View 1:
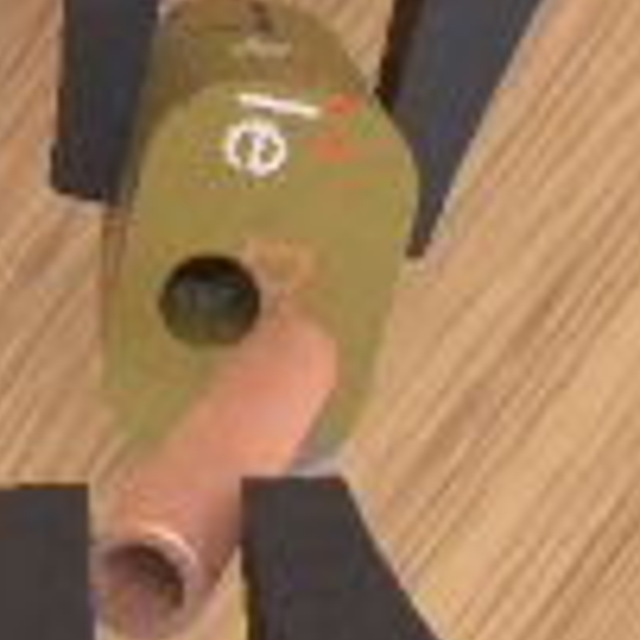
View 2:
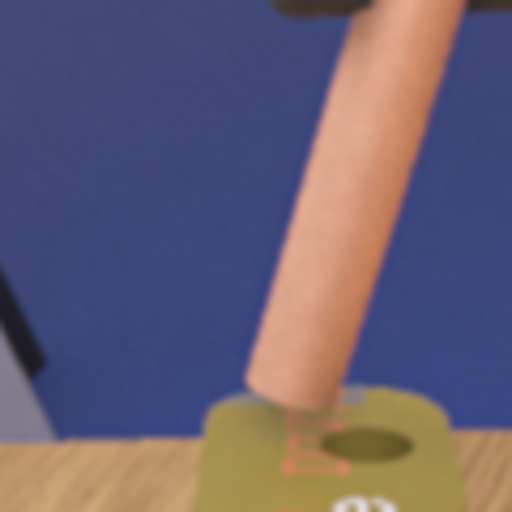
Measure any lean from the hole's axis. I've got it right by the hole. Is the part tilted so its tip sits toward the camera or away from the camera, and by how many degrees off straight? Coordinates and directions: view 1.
Tip away from the camera, 4°
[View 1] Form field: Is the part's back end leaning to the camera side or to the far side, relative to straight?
The back end leans 4° to the camera side.
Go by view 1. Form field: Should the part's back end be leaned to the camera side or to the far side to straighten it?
The back end should be leaned 4° to the far side.
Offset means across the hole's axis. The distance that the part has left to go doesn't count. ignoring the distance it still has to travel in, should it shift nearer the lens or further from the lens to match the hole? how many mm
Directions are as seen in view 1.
nearer the lens, 5.5 mm
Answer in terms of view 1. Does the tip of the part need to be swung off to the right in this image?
No.
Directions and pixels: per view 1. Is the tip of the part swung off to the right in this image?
Yes.
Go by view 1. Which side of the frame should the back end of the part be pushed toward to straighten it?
Right
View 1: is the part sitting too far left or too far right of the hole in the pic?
too far right
